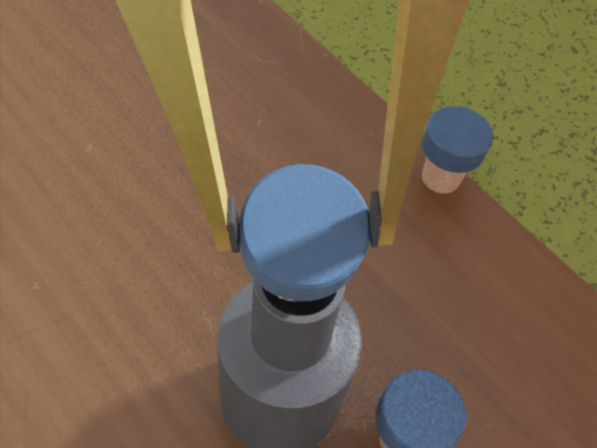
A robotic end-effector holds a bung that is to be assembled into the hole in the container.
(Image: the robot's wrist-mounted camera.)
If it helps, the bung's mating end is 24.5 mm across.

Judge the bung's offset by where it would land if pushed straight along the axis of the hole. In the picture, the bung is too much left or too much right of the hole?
Too much left
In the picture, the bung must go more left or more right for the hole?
More right
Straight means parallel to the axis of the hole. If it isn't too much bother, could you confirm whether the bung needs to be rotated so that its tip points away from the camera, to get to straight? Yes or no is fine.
No
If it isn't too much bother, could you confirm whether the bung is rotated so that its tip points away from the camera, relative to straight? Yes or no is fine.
Yes
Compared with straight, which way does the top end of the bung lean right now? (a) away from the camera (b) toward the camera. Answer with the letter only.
b
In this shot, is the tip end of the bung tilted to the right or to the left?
It's tilted to the left.
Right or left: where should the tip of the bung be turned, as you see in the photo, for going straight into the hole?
right
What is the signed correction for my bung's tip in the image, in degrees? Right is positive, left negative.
2°
